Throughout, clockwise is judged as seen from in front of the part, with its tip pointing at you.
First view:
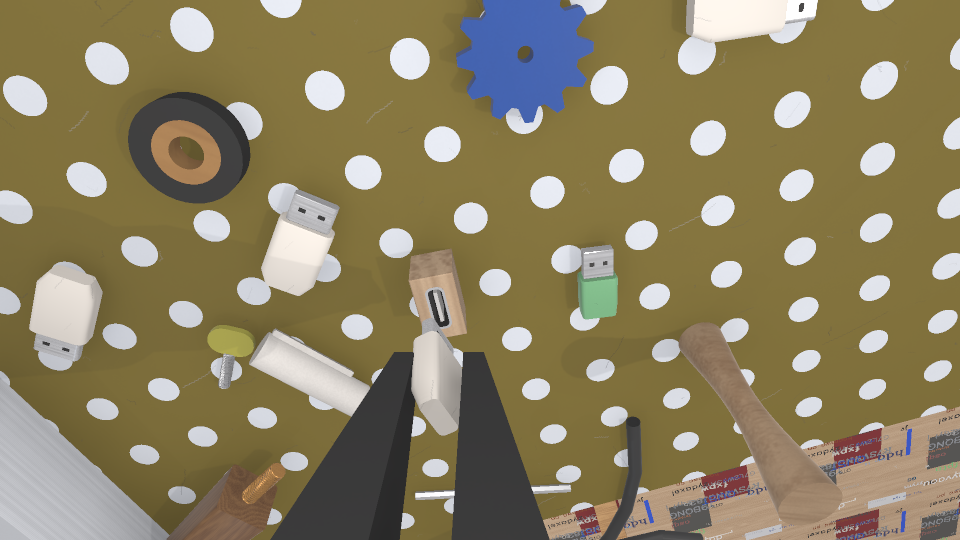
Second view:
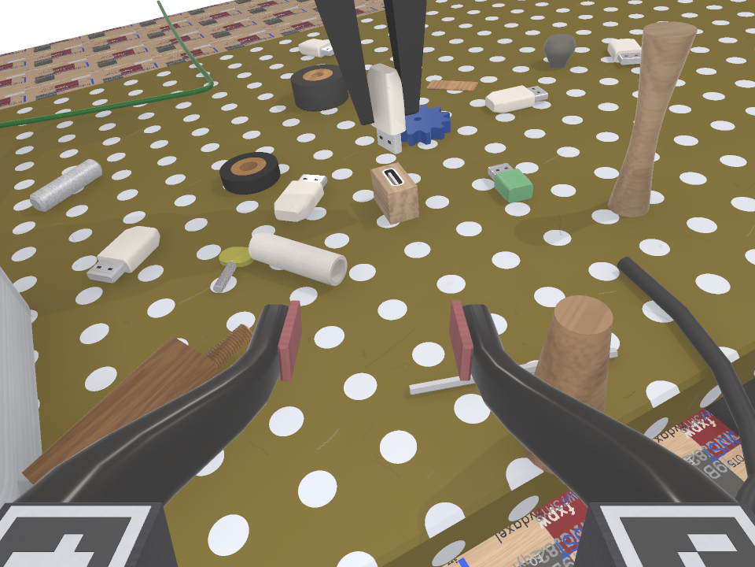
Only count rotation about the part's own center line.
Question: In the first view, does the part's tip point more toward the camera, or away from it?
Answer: Away
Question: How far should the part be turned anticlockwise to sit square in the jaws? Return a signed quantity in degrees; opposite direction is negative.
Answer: +27
